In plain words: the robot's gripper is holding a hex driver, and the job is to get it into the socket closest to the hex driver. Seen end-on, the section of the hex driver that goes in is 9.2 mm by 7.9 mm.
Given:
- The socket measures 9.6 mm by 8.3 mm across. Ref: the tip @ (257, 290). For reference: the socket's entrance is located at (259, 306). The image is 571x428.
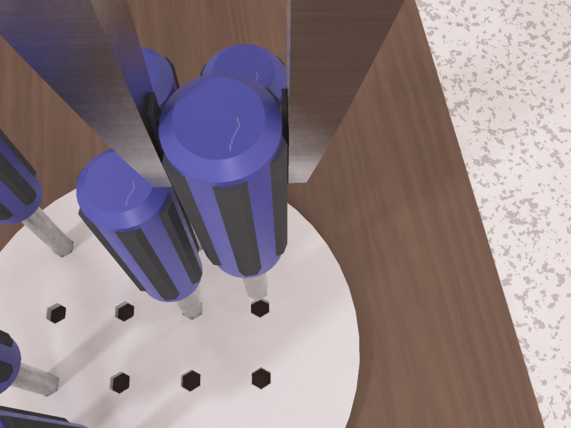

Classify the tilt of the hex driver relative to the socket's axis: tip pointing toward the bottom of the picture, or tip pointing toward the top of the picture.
up

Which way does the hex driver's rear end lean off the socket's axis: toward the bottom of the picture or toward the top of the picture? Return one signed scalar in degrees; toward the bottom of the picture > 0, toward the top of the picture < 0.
3

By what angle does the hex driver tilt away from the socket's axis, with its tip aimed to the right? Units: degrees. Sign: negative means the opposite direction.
1

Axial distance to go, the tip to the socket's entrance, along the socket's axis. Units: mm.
Hard to tell from nearly end-on: roughly 25 to 53 mm. A look from the side would help.
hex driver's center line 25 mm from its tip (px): (254, 275)
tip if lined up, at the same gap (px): (257, 290)
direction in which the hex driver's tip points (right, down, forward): [0.00, 0.32, 0.95]
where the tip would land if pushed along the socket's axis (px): (259, 307)
